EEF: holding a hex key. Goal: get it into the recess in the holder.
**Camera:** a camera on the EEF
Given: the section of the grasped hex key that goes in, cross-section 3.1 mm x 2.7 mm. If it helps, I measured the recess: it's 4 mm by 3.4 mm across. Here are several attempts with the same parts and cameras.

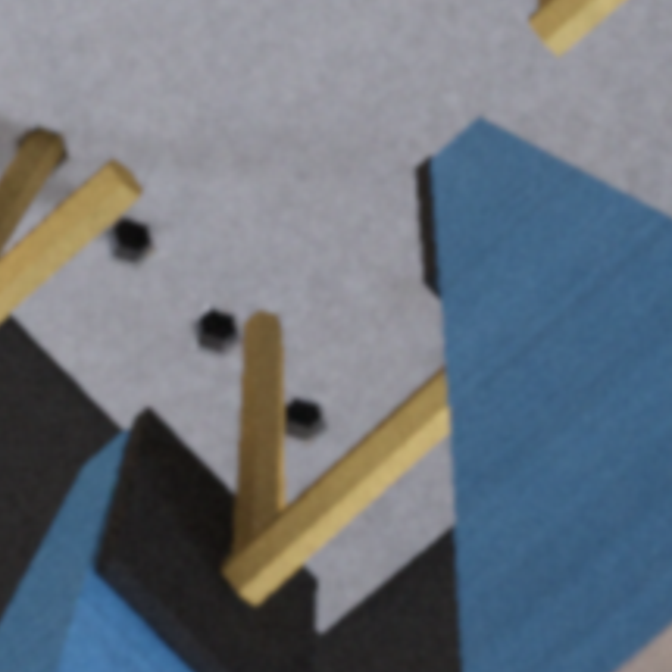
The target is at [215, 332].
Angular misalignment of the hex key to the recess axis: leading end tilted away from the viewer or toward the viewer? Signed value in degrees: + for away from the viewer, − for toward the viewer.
7
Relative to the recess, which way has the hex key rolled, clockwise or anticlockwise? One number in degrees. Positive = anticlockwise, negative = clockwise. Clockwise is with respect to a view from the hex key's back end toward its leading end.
0
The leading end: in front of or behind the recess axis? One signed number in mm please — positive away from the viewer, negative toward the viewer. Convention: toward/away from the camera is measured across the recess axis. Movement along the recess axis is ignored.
-5.0
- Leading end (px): [263, 327]
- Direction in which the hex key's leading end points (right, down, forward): [-0.03, -0.15, 0.99]
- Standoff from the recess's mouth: 9.4 mm

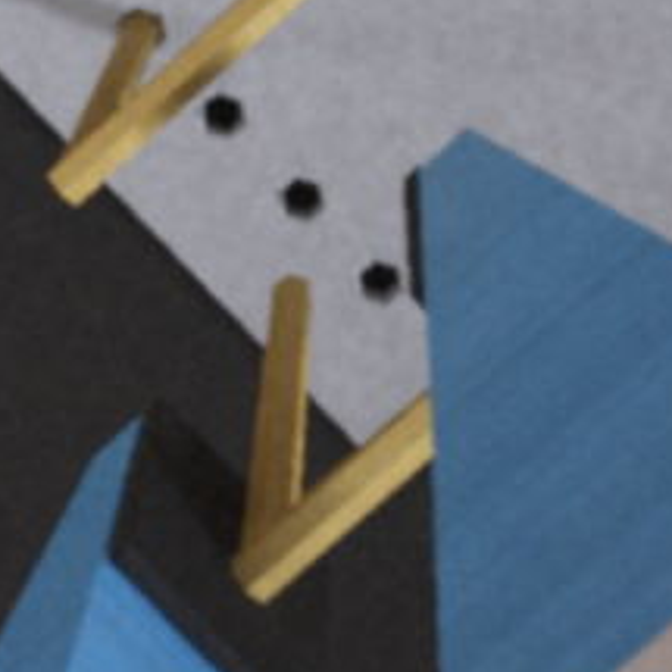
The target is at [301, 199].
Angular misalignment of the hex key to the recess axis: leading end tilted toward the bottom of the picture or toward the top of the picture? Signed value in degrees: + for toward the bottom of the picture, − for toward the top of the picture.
0
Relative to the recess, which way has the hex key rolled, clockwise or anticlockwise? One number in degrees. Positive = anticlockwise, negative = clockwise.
0
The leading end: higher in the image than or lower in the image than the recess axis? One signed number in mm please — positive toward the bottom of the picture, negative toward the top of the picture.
0.0
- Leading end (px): [292, 292]
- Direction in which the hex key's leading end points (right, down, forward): [0.00, -0.19, 0.98]
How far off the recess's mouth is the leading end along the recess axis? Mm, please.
Unclear from nearly end-on: probably 24 to 49 mm. A look from the side would settle it.

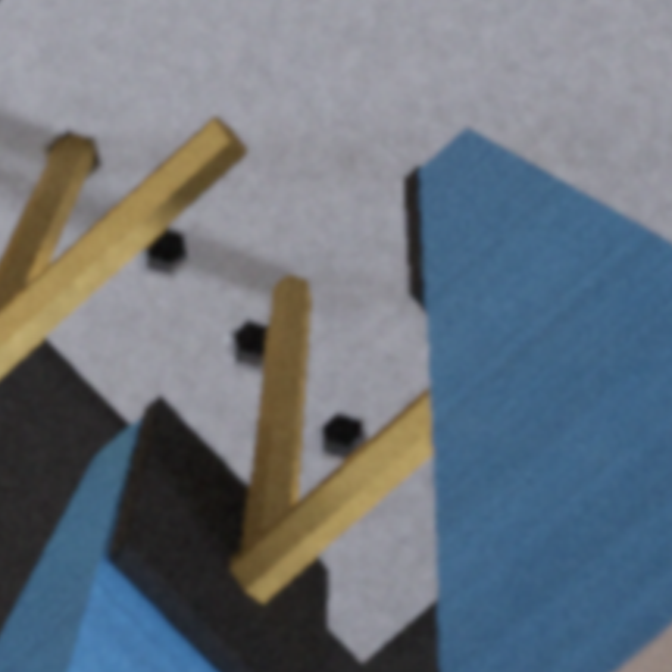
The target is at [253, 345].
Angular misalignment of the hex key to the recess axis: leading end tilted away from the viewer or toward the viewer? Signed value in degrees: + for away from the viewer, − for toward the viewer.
0
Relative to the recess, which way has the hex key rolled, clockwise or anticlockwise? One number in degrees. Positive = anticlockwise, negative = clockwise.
0
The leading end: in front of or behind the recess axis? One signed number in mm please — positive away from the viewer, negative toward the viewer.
-4.8
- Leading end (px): [292, 292]
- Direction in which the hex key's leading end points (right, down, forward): [0.00, -0.19, 0.98]
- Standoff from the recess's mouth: 0.9 mm

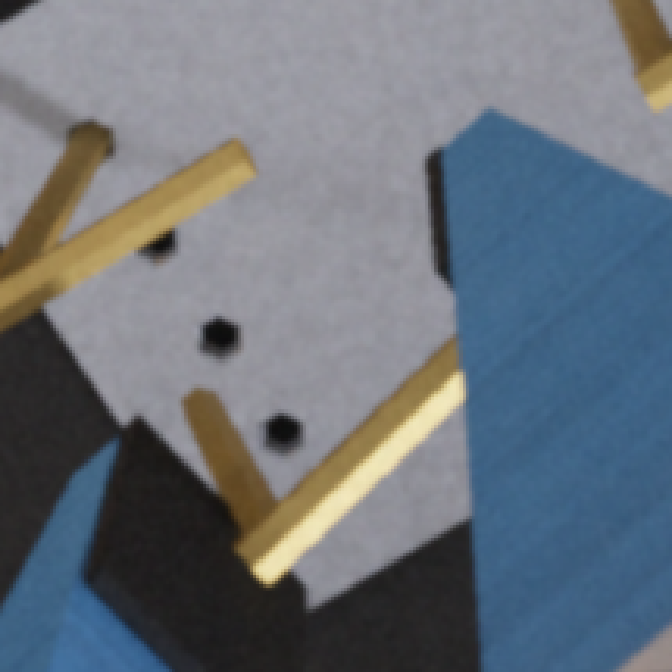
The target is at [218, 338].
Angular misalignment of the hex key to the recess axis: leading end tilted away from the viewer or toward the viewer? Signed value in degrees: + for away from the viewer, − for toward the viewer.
11
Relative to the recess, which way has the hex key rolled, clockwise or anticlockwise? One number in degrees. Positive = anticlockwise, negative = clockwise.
10
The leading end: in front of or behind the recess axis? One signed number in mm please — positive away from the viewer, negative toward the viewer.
-2.2
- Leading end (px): [200, 405]
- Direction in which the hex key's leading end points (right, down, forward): [-0.13, -0.02, 0.99]
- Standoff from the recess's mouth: 25.7 mm

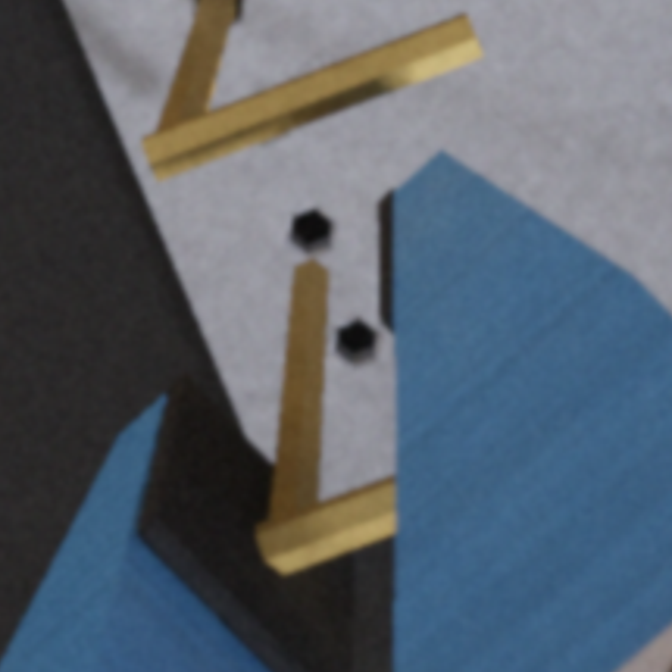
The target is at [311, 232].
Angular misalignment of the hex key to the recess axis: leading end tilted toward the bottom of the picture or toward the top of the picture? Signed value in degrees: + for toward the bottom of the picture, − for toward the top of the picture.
0
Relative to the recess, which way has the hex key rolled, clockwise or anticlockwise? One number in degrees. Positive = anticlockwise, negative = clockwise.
0
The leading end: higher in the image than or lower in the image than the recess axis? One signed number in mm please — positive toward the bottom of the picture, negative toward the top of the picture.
-0.2
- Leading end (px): [310, 277]
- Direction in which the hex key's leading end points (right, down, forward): [0.00, -0.19, 0.98]
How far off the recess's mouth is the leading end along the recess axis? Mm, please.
Unclear from nearly end-on: probably 10 to 33 mm. A look from the side would settle it.

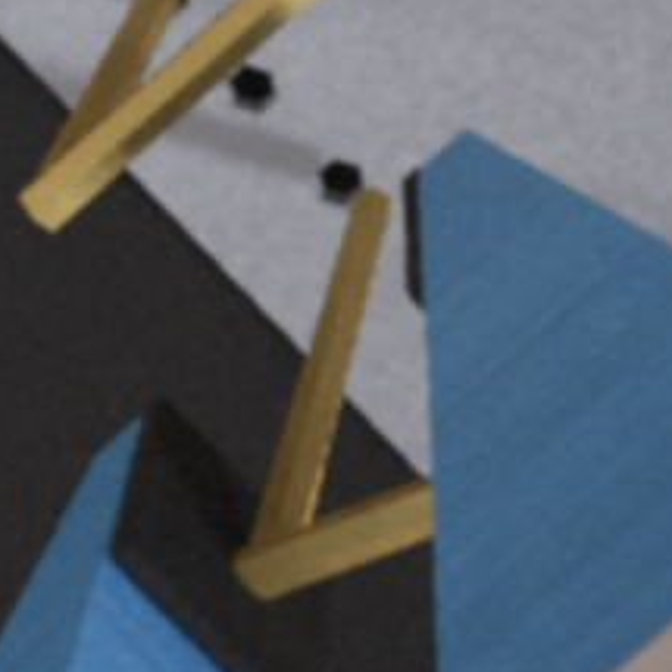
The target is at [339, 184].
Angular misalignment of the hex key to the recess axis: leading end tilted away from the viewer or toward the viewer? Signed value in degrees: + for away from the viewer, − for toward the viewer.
-5
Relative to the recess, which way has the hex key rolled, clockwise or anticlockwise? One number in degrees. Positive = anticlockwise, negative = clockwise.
-17
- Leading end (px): [373, 204]
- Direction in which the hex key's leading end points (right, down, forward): [0.11, -0.32, 0.94]
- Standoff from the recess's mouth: 4.4 mm

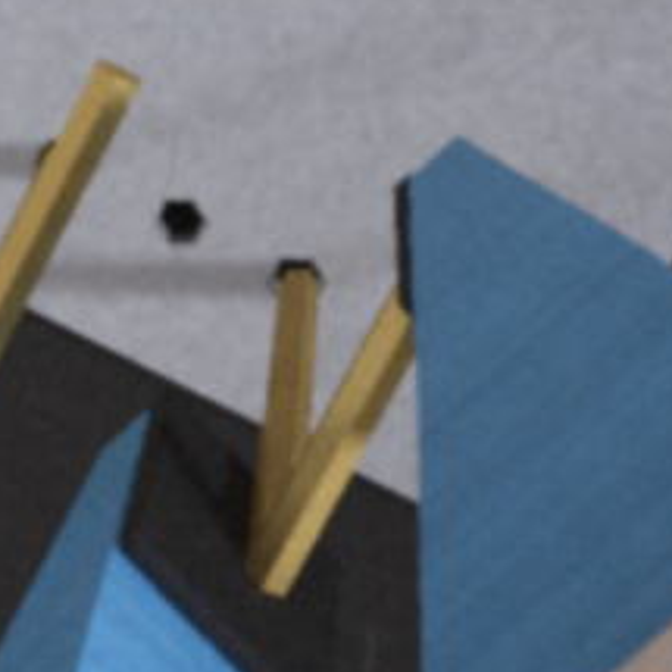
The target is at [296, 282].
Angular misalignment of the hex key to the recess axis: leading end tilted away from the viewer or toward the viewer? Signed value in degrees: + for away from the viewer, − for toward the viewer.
0
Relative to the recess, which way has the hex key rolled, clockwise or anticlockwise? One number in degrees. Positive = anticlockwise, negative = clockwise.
0
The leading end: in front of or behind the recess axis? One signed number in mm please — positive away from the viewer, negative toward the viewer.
-0.1
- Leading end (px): [299, 286]
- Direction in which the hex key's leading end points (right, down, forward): [0.00, -0.19, 0.98]
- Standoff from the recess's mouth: 1.5 mm

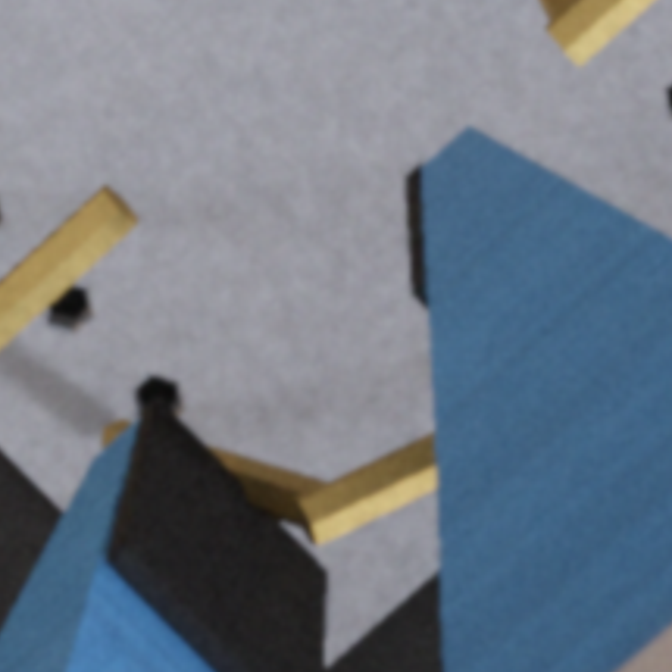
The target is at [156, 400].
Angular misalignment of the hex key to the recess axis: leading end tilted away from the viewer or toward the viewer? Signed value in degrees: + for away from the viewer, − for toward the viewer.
17
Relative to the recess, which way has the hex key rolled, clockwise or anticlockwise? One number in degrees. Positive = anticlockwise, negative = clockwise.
-21
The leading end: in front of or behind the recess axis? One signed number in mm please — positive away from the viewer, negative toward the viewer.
2.9
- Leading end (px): [119, 438]
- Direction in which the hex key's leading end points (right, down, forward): [-0.29, 0.05, 0.95]
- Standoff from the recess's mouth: 1.7 mm
